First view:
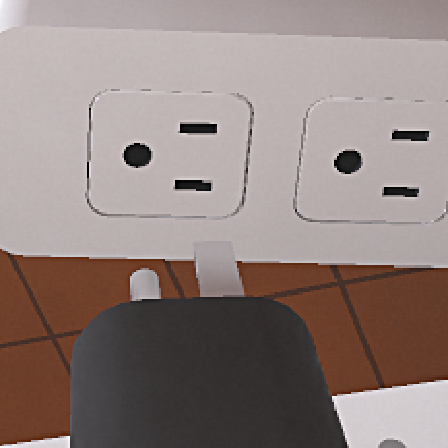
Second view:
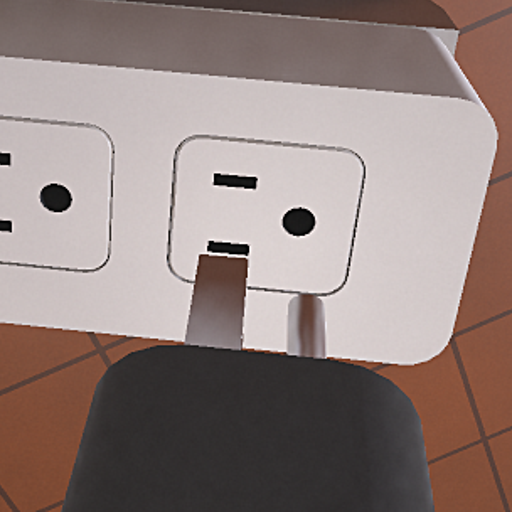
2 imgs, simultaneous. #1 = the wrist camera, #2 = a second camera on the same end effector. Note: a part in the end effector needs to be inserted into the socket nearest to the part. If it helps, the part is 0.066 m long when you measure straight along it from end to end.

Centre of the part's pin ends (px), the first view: [179, 278]
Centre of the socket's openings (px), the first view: [168, 156]
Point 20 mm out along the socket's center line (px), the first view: [173, 224]
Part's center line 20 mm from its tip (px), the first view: [192, 360]
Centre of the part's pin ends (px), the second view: [261, 301]
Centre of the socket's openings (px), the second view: [262, 218]
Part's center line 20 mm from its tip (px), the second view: [253, 423]
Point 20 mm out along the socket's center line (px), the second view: [264, 290]
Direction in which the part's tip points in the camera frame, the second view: [0.12, -0.47, 0.87]
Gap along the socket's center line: 28.5 mm
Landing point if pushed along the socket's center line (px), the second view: [259, 195]
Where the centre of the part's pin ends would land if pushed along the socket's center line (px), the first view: [172, 175]

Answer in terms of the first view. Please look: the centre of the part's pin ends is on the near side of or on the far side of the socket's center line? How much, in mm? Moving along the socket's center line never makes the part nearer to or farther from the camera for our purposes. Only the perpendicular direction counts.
Far side, 4.3 mm

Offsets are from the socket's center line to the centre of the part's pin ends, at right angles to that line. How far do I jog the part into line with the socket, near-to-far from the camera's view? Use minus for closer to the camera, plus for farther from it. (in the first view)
-4.3 mm

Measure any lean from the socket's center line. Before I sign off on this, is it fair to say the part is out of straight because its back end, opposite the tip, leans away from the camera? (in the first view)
No

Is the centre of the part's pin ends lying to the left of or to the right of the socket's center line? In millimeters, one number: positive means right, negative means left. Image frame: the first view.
+0.4

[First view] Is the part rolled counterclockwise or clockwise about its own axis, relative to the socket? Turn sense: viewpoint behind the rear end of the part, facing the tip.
Counterclockwise

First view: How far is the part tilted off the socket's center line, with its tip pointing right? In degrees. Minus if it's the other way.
-3

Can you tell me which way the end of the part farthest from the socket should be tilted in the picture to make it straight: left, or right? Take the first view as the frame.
Left
